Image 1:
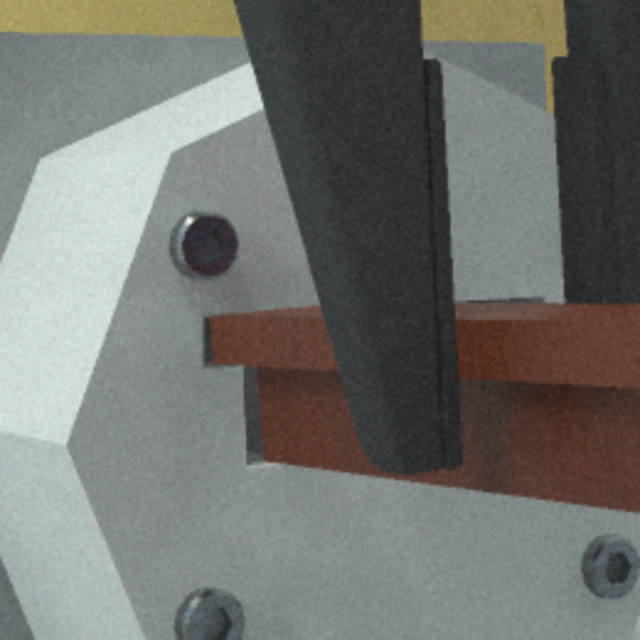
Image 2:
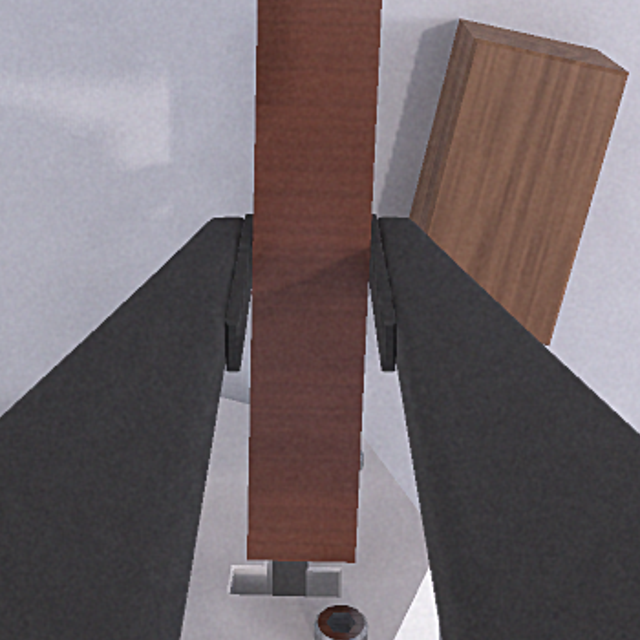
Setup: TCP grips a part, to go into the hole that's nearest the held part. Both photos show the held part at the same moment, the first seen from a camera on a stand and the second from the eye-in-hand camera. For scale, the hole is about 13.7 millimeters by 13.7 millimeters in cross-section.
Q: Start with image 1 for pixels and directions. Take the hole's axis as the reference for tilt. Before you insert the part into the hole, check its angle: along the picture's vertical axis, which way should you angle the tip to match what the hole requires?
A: Up
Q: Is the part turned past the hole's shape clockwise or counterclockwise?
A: counterclockwise
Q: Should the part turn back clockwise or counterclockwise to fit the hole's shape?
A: clockwise
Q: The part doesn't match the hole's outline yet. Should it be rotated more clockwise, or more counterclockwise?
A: It should be rotated more clockwise.
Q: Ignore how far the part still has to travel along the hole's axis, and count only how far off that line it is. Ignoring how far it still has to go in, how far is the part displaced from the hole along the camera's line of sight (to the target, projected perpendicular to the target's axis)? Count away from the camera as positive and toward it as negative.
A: -2.0 mm
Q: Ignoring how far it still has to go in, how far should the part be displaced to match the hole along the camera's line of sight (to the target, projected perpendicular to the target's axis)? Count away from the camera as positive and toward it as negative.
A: +2.0 mm
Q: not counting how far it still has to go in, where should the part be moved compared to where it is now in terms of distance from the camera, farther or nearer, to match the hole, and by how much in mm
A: farther, 2.0 mm
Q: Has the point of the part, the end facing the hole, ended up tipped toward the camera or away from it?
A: Away from it
